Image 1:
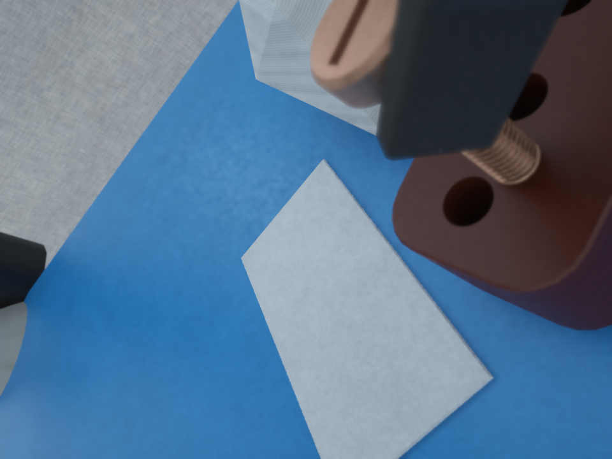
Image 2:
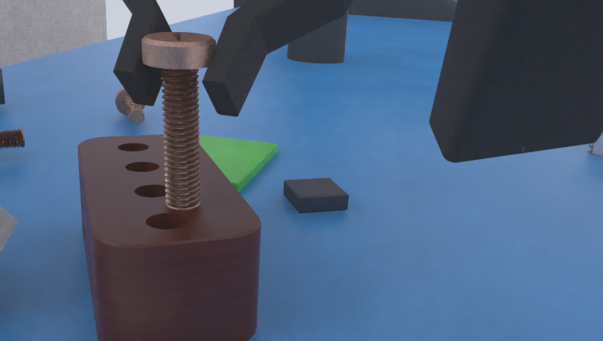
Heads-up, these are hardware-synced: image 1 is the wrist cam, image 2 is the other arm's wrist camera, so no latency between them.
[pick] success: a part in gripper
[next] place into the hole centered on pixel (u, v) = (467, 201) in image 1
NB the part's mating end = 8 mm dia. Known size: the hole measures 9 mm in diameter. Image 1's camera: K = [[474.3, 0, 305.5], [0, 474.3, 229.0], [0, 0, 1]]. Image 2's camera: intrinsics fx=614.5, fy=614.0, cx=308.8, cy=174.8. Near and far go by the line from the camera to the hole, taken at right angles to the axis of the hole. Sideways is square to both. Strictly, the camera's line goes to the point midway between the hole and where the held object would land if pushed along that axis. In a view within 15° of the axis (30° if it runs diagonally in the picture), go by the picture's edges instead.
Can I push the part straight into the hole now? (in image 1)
Not yet. Tilt the part's tail end 3° toward the top of the picture, pivoting on its tip. Shift the part 9.4 mm toward the bottom of the picture and 1.3 mm further from the camera. Then guide it straight in.
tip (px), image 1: (515, 162)
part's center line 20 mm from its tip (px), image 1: (445, 100)
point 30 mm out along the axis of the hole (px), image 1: (352, 110)
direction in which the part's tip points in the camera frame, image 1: [0.73, 0.31, 0.61]
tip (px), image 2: (183, 204)
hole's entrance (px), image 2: (167, 220)
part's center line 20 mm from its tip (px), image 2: (181, 120)
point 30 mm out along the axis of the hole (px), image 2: (165, 82)
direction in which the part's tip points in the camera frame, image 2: [-0.05, 0.93, 0.36]
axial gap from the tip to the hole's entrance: 0.3 mm
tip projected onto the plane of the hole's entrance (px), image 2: (183, 205)
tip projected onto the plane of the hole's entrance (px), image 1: (516, 163)
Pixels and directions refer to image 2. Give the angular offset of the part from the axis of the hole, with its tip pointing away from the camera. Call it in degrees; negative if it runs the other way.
3
